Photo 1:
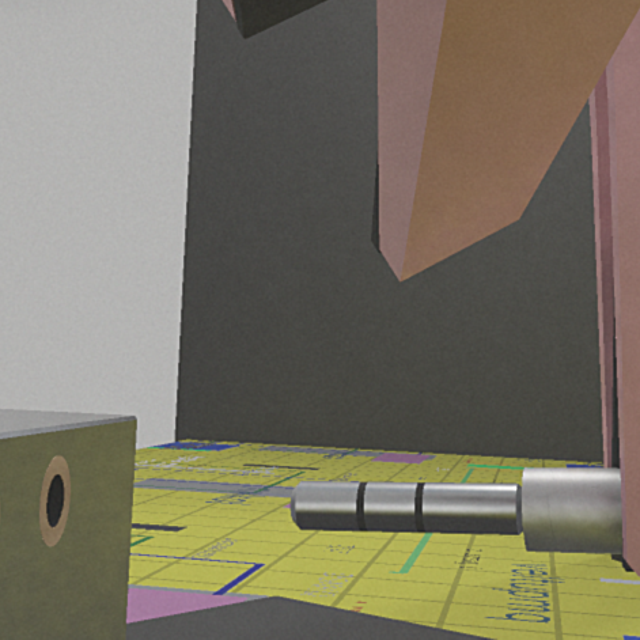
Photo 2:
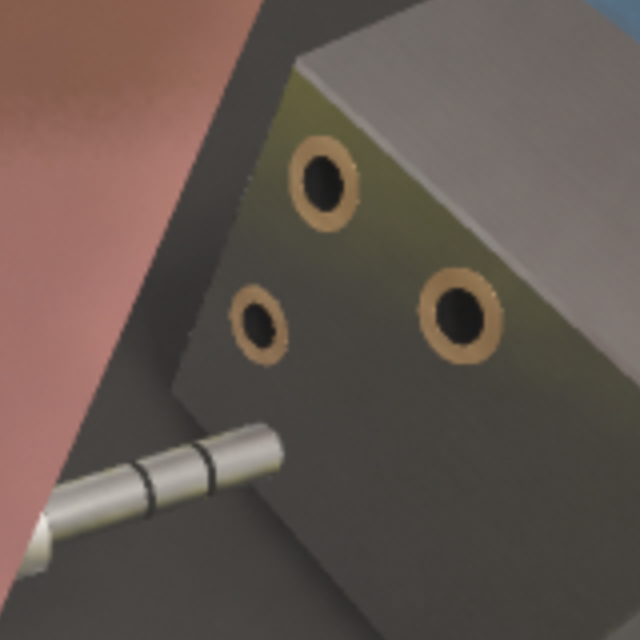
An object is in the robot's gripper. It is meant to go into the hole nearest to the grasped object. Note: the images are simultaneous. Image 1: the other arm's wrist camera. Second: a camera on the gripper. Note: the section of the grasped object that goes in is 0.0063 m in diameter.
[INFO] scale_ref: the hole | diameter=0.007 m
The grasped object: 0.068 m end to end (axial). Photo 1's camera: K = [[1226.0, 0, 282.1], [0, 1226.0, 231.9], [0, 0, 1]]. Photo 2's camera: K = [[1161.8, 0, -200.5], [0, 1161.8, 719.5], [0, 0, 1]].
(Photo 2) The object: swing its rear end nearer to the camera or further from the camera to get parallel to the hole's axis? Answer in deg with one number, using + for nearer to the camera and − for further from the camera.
0
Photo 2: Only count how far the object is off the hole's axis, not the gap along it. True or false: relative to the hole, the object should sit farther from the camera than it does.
True
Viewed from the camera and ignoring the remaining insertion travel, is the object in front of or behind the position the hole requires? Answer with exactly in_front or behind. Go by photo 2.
in_front
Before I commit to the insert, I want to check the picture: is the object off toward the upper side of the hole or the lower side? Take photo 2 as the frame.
It's off toward the lower side in the picture.
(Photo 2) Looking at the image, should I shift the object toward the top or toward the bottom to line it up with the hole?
Shift it toward the top of the image.
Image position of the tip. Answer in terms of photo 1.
(295, 505)
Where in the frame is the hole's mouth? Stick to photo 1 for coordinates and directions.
(55, 500)
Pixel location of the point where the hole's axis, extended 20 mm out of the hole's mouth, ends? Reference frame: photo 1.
(203, 510)
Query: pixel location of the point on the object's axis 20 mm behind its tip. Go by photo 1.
(446, 508)
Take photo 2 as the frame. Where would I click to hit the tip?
(270, 448)
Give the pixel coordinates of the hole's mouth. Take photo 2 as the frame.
(459, 316)
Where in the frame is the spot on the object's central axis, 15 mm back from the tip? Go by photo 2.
(151, 486)
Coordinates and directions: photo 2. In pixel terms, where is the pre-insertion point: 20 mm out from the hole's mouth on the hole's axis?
(323, 384)
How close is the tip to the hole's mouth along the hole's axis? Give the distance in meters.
0.0313 m
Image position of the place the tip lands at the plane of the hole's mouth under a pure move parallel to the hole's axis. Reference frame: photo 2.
(489, 337)
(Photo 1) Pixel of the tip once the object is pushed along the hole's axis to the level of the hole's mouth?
(66, 491)
